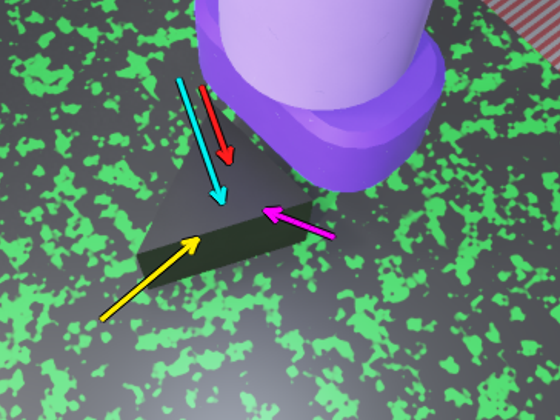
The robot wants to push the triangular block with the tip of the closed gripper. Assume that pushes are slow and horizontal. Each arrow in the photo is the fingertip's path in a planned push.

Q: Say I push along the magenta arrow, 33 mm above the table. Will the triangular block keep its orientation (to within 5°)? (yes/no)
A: no
